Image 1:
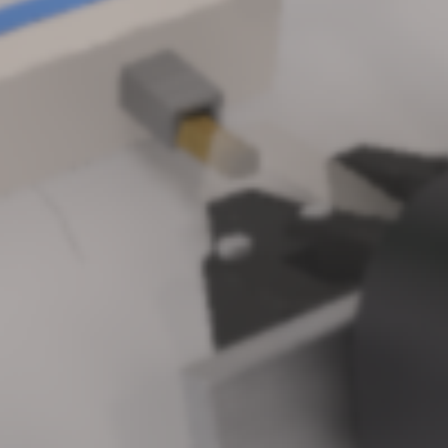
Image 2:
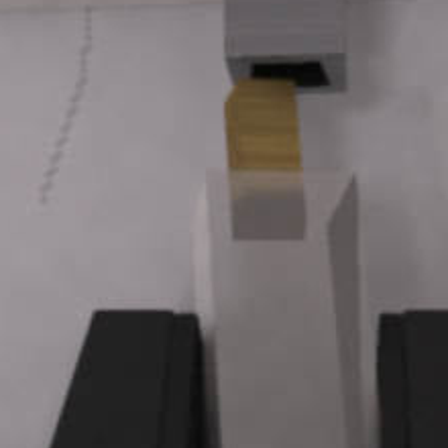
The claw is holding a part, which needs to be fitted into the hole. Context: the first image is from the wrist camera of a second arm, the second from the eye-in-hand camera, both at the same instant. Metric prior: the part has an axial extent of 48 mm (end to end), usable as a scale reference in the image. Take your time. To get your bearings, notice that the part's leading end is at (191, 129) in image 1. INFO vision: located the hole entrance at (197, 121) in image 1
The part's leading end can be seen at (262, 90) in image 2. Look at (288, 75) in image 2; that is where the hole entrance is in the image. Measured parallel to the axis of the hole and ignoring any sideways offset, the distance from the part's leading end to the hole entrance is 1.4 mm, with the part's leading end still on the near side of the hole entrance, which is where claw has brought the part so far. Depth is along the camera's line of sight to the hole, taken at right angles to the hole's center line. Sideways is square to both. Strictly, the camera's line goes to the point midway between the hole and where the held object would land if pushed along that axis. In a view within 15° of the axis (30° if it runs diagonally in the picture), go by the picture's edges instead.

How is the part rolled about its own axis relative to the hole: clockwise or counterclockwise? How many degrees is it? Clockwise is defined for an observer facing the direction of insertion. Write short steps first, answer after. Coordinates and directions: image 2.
Across its tip, its midline runs from (227, 89) to (296, 91)
Matched to the hole, that would run from (227, 93) to (296, 87)
So it's rolled about 14° clockwise
Answer: clockwise, 14 degrees
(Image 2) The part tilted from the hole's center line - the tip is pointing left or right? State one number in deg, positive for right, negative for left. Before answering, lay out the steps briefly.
Tip at (262, 90)
30 mm back along its center line: (286, 408)
If it were straight, that would be at (265, 414)
The difference has a component of 21.3 px right
At about 11.77 px/mm, that's 21.3 / 11.77 = 1.8 mm
Its rear end leans asin(1.8 / 30) = 3° that way, so its tip points left
Answer: -3
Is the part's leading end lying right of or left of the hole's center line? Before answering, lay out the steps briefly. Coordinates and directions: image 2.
Tip at (262, 90), hole at (288, 75)
Gap along the axis ≈ 1.4 mm
Pushed straight in, it lands at (262, 76)
Its miss has a component of 26.2 px left
Scale that way ≈ 10.84 px/mm
Offset = 26.2 / 10.84 = 2.4 mm
Answer: left
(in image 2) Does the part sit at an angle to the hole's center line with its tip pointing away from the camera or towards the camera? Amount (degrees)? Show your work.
Tip at (262, 90)
30 mm back along its center line: (286, 408)
If it were straight, that would be at (265, 414)
The difference has a component of 3.7 px towards the camera
At about 1.63 px/mm, that's 3.7 / 1.63 = 2.3 mm
Its rear end leans asin(2.3 / 30) = 4° that way, so its tip points away from the camera
Answer: away, 4 degrees
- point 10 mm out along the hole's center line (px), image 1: (233, 151)
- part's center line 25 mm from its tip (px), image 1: (293, 196)
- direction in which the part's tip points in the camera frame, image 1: [-0.55, -0.41, 0.73]
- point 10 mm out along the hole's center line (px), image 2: (289, 178)
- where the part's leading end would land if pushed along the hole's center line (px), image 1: (186, 125)
